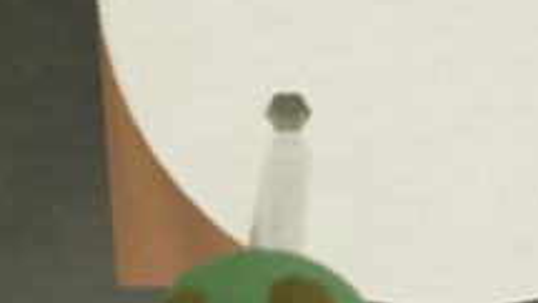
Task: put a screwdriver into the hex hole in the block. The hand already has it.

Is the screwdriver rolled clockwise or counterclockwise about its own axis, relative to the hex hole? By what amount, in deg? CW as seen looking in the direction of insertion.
0°

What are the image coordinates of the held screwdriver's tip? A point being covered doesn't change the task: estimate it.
(287,152)

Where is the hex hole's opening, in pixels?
(288,112)

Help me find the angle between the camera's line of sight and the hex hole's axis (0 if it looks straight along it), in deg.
19°

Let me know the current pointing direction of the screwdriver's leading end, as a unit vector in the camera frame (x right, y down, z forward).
[0.00, -0.41, 0.91]

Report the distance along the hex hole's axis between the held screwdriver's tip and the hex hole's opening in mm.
14.3 mm

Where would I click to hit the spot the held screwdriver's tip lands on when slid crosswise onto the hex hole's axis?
(287,153)

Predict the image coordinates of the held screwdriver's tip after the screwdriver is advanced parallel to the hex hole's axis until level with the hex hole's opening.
(288,112)
